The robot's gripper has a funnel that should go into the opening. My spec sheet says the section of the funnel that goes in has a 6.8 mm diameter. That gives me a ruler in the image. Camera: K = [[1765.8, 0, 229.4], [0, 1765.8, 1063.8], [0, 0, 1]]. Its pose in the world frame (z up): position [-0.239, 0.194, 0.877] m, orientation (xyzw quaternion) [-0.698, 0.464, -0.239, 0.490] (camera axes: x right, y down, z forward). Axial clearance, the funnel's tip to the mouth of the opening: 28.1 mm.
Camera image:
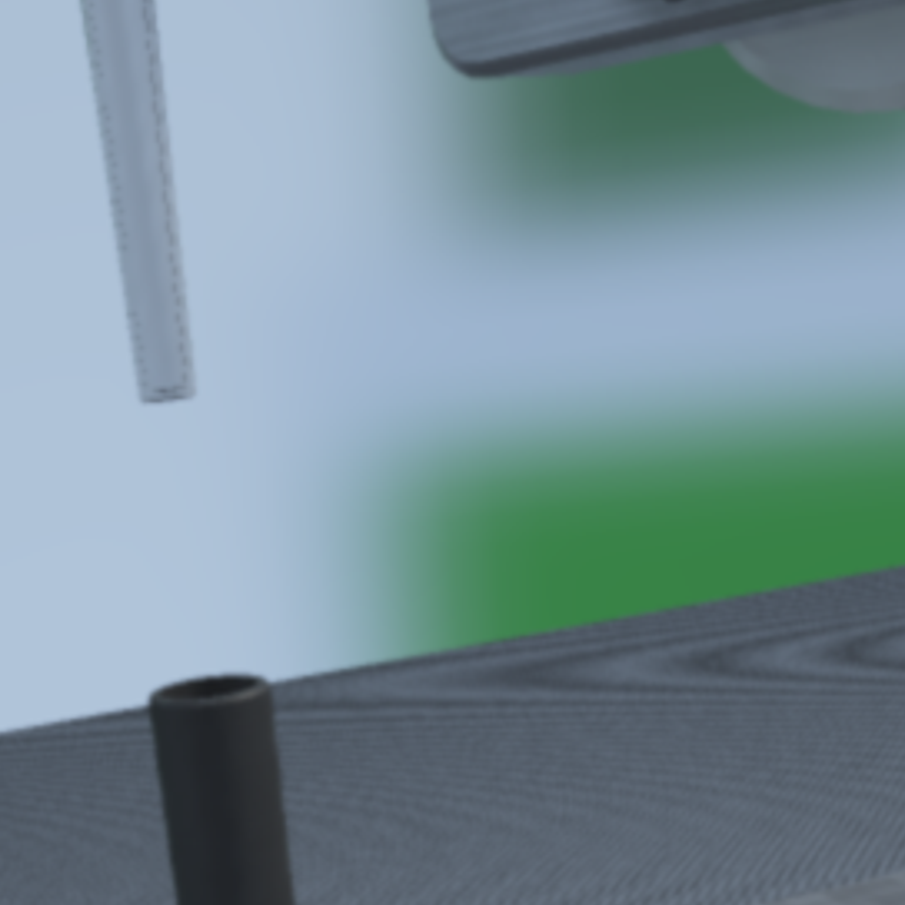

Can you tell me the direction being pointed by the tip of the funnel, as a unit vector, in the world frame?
[0.00, 0.00, -1.00]
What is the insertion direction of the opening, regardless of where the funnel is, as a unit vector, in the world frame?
[0.00, 0.00, -1.00]
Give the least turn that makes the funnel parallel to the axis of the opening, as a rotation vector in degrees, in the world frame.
[0, 0, 0]
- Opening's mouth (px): (208, 687)
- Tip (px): (168, 399)
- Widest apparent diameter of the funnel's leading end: 57 px
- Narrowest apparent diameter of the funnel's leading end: 4 px
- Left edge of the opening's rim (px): (159, 694)
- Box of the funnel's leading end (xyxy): [140, 395, 196, 403]
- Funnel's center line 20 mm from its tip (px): (138, 166)
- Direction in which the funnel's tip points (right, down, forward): [0.12, 0.91, 0.41]
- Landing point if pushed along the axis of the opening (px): (205, 690)
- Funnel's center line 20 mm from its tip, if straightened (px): (138, 166)
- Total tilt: 0.2°
